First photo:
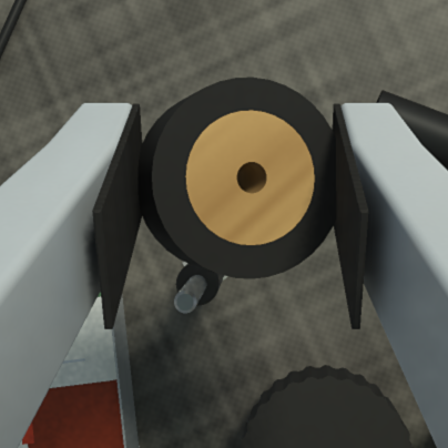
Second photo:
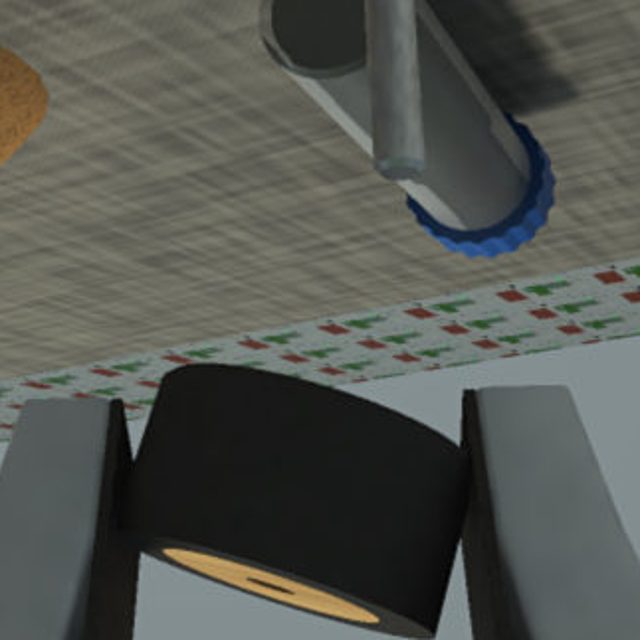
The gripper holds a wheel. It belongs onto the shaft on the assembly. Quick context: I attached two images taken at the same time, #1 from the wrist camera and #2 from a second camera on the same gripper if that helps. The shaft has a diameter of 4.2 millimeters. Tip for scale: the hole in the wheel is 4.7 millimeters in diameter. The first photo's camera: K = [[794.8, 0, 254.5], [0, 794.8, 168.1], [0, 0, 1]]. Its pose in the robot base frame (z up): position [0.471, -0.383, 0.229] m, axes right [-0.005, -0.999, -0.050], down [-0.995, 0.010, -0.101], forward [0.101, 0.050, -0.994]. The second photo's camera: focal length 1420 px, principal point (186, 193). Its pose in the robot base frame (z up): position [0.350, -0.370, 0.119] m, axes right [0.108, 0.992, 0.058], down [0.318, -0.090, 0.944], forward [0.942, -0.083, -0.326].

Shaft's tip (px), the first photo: (185, 302)
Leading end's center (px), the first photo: (223, 180)
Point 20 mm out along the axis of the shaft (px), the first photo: (174, 318)
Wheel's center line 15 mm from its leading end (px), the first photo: (250, 177)
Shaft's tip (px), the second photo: (400, 173)
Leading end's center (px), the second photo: (318, 420)
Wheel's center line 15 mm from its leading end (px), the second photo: (272, 578)
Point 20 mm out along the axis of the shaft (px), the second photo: (415, 412)
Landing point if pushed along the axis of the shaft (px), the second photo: (312, 265)
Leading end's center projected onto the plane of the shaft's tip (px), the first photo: (226, 182)
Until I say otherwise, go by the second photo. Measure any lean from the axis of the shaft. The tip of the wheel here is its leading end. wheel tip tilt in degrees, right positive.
18
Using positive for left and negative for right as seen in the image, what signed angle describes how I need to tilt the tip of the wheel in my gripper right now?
18°
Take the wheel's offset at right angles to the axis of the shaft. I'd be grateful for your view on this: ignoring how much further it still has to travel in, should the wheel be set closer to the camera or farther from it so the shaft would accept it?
closer
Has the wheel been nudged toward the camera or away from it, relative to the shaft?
Away from it
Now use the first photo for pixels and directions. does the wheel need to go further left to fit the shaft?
yes
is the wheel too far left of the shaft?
no
